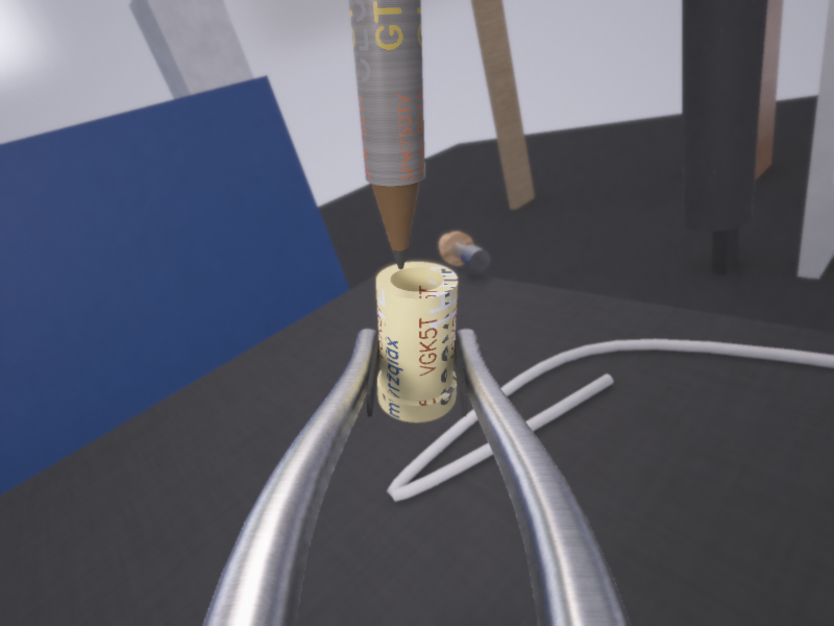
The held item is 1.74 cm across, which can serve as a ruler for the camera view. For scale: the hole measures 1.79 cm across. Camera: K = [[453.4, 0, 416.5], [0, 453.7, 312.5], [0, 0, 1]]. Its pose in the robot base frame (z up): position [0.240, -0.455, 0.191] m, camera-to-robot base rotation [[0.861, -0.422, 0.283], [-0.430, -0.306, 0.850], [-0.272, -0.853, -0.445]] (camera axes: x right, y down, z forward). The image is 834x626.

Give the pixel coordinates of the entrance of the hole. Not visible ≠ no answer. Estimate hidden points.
[417, 278]
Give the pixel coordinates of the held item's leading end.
[400, 268]
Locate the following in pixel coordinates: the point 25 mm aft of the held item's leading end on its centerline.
[396, 192]
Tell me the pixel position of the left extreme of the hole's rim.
[390, 279]
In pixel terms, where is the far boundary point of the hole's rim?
[416, 267]
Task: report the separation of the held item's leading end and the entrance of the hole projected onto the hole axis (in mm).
5
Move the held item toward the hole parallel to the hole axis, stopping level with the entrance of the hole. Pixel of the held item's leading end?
[401, 280]
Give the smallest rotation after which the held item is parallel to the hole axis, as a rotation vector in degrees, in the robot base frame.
[0, 2, 0]
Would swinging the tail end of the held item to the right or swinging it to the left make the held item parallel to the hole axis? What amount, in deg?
2° right
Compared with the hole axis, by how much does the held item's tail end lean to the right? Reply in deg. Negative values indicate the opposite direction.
-2
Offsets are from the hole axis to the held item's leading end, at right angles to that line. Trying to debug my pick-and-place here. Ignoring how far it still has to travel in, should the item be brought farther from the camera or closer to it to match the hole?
Farther
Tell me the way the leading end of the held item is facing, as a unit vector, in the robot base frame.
[-0.18, 0.18, -0.97]
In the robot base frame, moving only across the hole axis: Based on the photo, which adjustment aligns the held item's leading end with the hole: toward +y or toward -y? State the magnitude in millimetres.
1 mm -y
